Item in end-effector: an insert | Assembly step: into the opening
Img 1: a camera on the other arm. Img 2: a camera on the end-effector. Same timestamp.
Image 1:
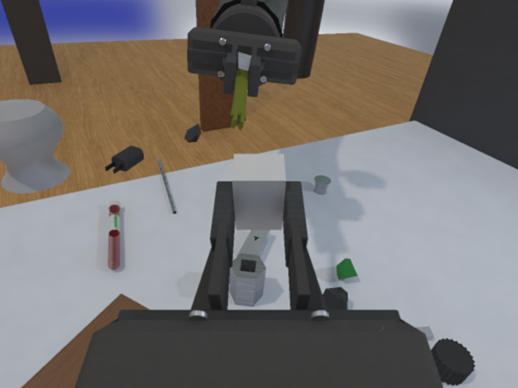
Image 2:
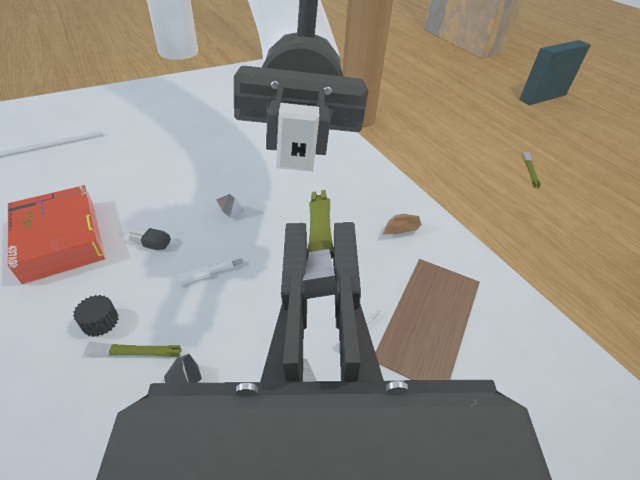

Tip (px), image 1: (237, 125)
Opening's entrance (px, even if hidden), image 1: (256, 181)
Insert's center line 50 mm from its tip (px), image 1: (242, 73)
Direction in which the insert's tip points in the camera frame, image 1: [-0.02, 0.80, -0.60]
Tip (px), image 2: (319, 197)
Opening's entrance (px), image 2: (298, 149)
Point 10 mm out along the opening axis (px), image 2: (298, 157)
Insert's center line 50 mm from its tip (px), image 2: (320, 255)
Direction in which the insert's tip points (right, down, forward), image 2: [0.00, -0.47, 0.88]
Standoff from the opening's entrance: 47 mm
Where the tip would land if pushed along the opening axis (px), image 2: (318, 155)
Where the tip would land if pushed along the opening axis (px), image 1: (233, 184)
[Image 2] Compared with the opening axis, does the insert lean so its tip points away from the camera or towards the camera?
Away
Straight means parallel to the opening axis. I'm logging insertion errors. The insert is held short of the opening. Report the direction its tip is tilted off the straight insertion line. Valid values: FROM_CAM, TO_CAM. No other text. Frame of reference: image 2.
FROM_CAM
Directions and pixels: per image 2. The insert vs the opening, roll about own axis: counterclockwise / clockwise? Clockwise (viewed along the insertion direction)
Counterclockwise
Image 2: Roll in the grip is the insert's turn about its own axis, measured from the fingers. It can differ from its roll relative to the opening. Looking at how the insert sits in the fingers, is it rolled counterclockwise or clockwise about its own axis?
Counterclockwise
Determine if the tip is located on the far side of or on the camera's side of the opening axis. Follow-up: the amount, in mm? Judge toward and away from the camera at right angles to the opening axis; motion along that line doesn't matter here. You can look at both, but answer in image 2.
Far side, 3 mm
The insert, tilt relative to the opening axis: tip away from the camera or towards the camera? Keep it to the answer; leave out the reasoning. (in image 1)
Away
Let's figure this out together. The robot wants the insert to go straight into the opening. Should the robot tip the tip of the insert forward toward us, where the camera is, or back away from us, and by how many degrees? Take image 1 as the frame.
Forward toward us, 6 degrees.
